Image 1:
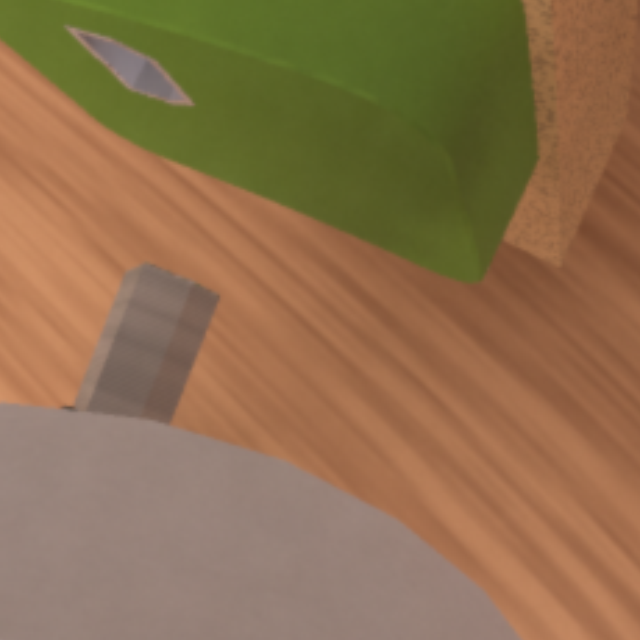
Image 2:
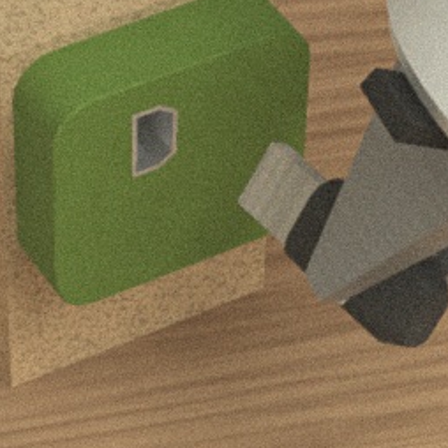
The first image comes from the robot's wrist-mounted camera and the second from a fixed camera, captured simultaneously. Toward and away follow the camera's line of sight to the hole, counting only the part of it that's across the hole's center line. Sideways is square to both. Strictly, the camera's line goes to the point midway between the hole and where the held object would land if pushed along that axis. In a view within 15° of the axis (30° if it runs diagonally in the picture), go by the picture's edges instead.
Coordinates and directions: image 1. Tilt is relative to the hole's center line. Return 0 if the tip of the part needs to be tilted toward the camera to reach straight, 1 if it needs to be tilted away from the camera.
0
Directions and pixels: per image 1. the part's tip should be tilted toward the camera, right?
yes
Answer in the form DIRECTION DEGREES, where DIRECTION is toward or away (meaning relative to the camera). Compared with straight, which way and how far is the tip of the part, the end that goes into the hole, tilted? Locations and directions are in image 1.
away 3
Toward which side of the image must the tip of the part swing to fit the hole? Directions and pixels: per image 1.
Right
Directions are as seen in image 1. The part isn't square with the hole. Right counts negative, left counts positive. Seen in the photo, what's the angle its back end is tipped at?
-5°
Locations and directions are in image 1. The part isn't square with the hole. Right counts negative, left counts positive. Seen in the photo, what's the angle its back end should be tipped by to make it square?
5°
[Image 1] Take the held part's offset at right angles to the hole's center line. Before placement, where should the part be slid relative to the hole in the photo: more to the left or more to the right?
It should be slid more to the left.
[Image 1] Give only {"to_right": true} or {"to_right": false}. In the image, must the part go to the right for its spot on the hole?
{"to_right": false}
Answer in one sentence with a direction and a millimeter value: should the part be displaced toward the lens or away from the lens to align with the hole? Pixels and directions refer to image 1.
It should be displaced 8 mm away from the lens.
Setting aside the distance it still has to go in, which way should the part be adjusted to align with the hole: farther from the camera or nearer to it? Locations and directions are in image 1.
Farther
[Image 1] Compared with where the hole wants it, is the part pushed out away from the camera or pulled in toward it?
Pulled in
